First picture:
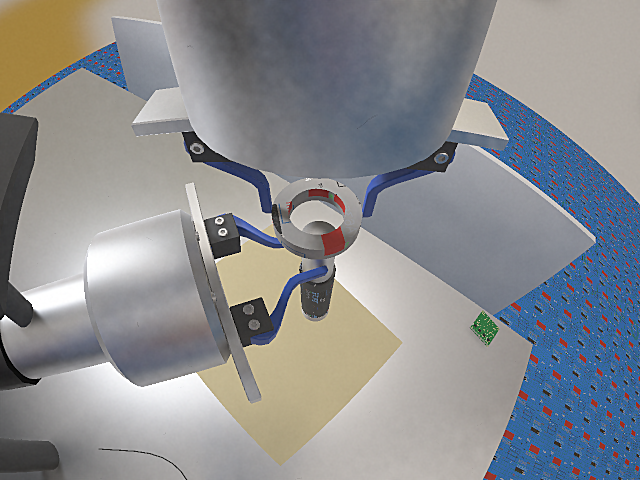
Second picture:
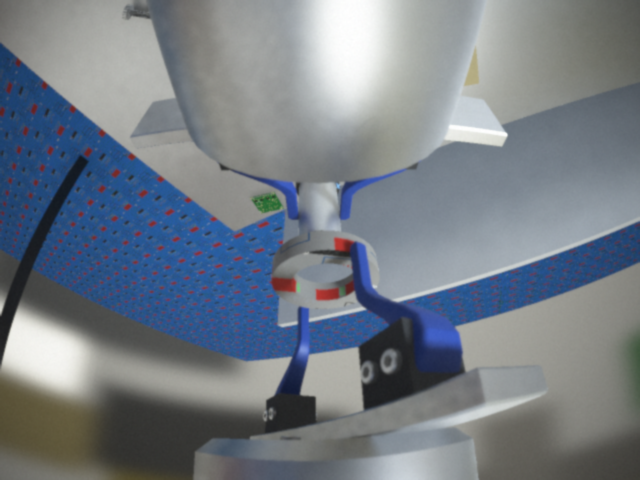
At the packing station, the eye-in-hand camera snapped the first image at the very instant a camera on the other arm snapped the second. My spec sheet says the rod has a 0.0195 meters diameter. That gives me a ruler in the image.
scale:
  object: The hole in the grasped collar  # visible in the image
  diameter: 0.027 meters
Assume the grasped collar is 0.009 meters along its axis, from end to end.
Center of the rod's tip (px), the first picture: (319, 235)
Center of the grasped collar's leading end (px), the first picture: (316, 221)
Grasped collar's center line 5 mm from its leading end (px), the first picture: (316, 215)
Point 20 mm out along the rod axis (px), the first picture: (320, 213)
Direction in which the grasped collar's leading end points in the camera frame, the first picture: [-0.01, 0.51, 0.86]
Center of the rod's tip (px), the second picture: (320, 245)
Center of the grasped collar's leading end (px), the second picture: (324, 265)
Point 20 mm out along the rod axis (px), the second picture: (321, 283)
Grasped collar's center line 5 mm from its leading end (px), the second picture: (325, 275)
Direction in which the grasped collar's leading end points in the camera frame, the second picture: [-0.02, -0.77, 0.64]
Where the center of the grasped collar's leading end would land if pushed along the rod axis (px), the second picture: (323, 243)
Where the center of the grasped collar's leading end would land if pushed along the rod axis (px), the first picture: (316, 234)
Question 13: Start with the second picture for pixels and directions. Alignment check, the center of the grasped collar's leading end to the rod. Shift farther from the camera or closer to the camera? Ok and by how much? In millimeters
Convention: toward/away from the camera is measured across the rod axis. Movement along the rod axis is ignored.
Farther, 1.2 mm
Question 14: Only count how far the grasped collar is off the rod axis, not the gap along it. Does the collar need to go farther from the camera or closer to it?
Farther from the camera, by 1.2 mm.
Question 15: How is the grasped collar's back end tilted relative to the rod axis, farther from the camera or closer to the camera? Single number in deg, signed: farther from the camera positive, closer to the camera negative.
0
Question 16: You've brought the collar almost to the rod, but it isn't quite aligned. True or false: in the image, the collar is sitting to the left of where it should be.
False
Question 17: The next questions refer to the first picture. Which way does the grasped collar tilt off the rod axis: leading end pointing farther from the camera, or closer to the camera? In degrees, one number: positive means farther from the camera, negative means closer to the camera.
0
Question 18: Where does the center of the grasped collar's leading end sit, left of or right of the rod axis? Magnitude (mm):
Left, 1.8 mm
